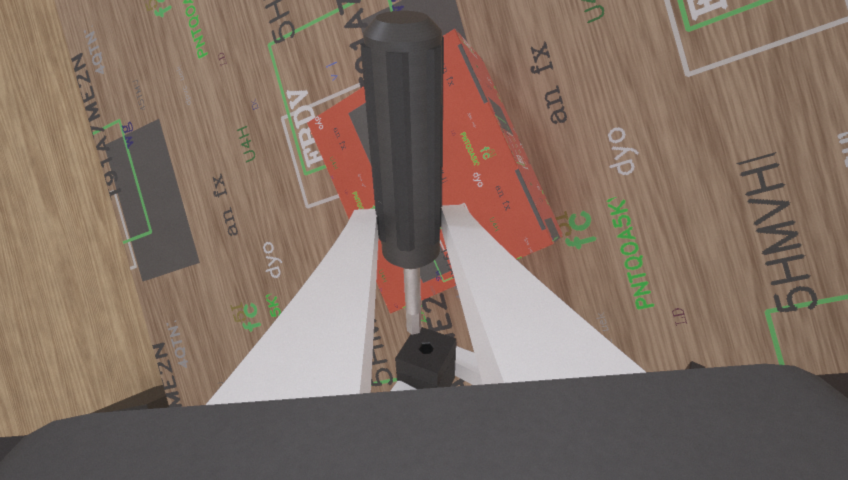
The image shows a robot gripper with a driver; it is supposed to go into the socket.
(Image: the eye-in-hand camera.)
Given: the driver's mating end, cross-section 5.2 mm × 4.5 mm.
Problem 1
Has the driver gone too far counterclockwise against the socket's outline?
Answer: Yes

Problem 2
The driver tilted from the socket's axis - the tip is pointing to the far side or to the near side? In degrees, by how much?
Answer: 0°

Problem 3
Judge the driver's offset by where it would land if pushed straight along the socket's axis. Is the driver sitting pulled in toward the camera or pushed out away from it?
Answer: Pulled in toward the camera, 1.5 mm.

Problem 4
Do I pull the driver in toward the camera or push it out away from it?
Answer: Push it out away from the camera, 1.5 mm.
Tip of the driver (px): (414, 329)
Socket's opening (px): (426, 348)
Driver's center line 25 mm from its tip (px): (412, 275)
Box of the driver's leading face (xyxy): [407, 324, 421, 334]
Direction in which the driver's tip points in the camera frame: [0.00, 0.78, 0.62]
